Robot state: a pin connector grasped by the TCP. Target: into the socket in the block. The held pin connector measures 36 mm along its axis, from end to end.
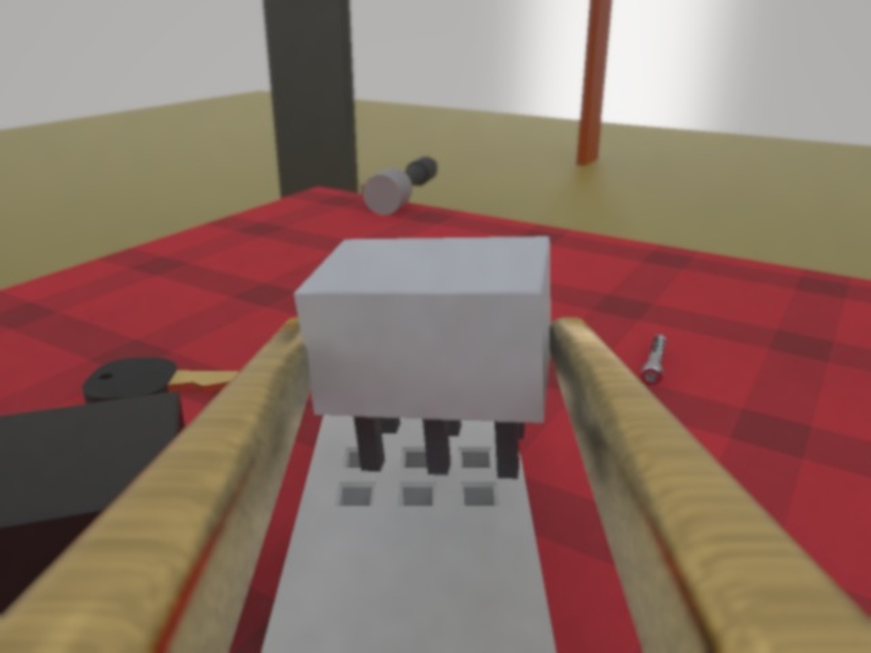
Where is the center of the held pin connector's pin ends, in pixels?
[445, 449]
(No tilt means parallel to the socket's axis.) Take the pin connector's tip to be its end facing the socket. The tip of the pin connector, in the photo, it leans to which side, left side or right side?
right
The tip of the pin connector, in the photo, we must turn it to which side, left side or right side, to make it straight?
left
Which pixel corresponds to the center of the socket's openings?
[418, 474]
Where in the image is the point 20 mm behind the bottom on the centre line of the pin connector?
[437, 351]
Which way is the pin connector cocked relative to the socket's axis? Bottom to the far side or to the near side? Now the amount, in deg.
0°
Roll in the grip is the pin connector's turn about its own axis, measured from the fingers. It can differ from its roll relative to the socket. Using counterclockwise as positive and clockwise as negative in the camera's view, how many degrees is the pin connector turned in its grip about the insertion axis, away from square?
-11°
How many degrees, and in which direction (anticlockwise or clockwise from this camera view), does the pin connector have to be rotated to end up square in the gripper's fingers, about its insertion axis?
11°, anticlockwise
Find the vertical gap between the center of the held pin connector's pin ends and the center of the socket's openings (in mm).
13.1
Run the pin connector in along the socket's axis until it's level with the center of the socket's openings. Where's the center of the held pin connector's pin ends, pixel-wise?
[445, 507]
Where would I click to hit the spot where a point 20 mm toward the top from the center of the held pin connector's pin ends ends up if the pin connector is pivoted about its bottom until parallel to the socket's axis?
[446, 351]
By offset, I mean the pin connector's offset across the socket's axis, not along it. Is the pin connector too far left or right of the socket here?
right
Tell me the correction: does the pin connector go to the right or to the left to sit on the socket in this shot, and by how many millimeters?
To the left, 5.2 millimeters
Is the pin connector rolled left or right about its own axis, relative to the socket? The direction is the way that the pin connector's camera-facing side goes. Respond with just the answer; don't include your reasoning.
left
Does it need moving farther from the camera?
Yes.
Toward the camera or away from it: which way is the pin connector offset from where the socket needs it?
Toward
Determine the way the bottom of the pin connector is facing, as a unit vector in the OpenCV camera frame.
[0.08, 0.91, 0.41]
